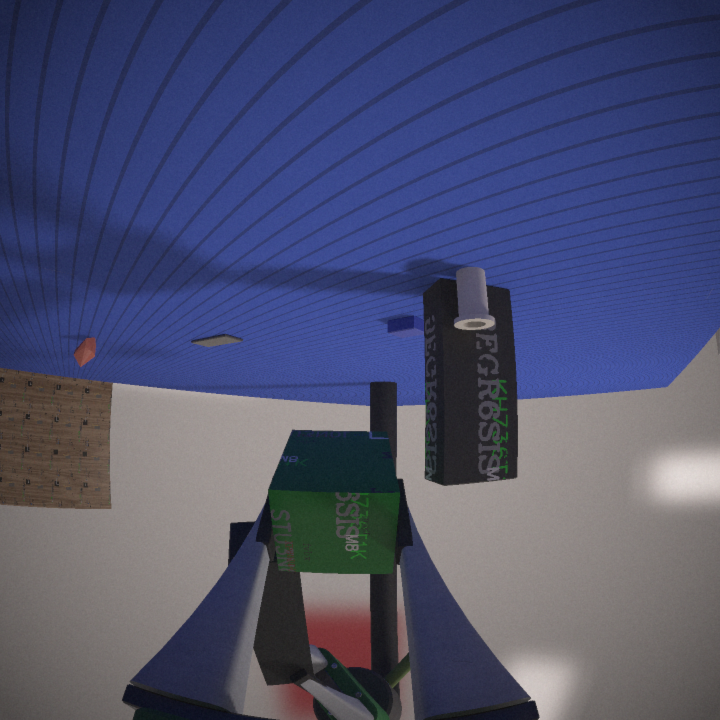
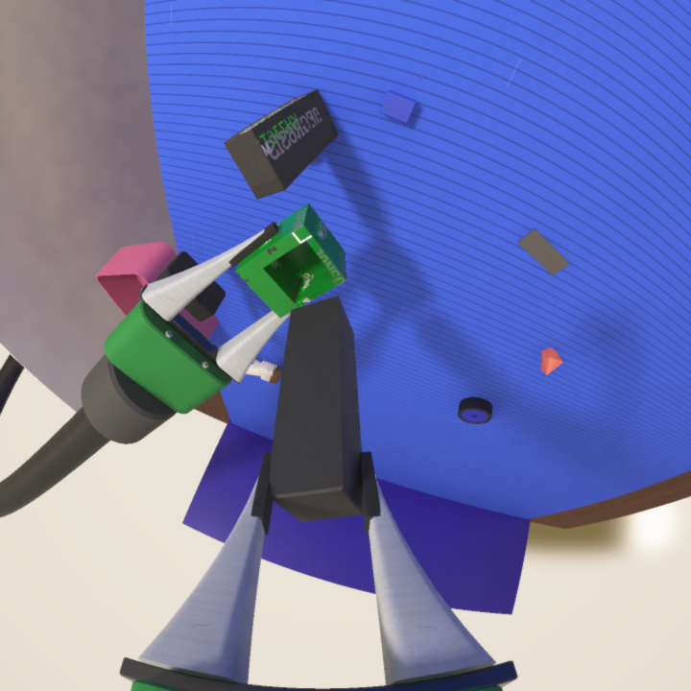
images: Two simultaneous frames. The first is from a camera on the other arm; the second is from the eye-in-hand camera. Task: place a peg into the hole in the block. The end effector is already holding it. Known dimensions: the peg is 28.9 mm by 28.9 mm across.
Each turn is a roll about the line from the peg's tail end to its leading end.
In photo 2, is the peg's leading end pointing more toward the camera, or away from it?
away
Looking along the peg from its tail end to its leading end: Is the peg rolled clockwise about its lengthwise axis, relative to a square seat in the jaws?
no
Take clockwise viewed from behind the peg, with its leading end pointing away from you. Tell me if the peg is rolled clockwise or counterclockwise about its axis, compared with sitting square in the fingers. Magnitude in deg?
counterclockwise, 19.5 degrees
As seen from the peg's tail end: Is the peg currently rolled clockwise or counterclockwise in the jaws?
counterclockwise
